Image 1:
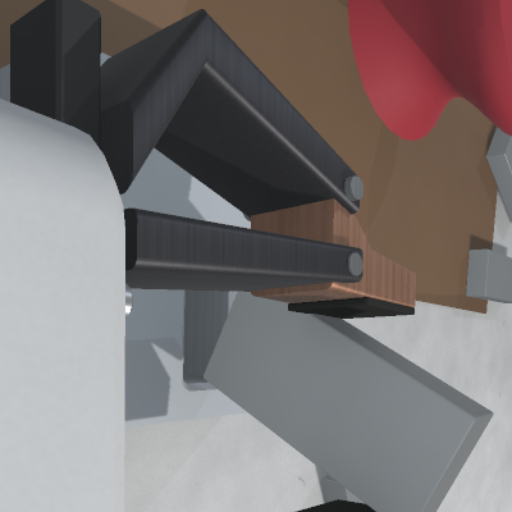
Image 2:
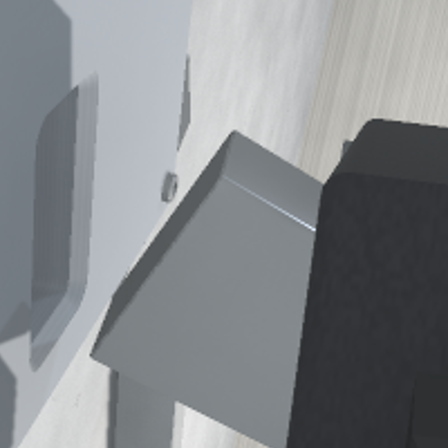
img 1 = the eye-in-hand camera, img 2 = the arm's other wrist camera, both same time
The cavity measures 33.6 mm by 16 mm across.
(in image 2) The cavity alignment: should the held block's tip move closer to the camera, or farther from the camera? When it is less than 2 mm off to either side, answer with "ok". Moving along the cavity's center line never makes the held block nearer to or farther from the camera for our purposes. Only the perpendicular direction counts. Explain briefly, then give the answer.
Image 2: tip at (161,242), cavity at (64,222)
Image 1: tip at (240,328), cavity at (211,326)
Let g be the gap along the axis, d the offset away from image 2's camera, and s the offset downward in image 2
s ≈ -0.1 mm
In image 2 it looks 12.1 mm out along the axis: 0.96 g + 0.29 d = 12.1
In image 1 it looks -0.1 mm across the axis (down is positive): 0.55 d + 0.84 s = -0.1
Solving: g = 12.6 mm, d = 0.0 mm
Answer: ok
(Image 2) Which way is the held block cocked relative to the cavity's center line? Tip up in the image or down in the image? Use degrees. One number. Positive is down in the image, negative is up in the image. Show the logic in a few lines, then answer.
Tip at (161,242)
20 mm back along its center line: (291,314)
If it were straight, that would be at (312,274)
The difference has a component of 44.8 px down in the image
At about 7.59 px/mm, that's 44.8 / 7.59 = 5.9 mm
Its rear end leans asin(5.9 / 20) = 17° that way, so its tip points up in the image
Answer: -17
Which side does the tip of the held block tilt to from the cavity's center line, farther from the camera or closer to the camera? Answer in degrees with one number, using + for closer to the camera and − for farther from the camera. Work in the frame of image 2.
20
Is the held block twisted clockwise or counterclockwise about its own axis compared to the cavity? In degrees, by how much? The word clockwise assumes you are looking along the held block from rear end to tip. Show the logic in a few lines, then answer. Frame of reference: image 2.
Across its tip, its midline runs from (100,326) to (227,150)
Matched to the cavity, that would run from (101,323) to (227,153)
So it's rolled about 3° clockwise
Answer: Clockwise, 3 degrees
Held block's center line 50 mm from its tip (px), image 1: (378,423)
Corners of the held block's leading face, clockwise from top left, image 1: (244,271), (279,278), (237,377), (201,378)
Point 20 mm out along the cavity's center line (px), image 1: (259,329)
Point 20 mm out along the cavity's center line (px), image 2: (217,254)
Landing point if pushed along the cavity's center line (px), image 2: (64,222)
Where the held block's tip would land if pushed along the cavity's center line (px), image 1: (211,326)
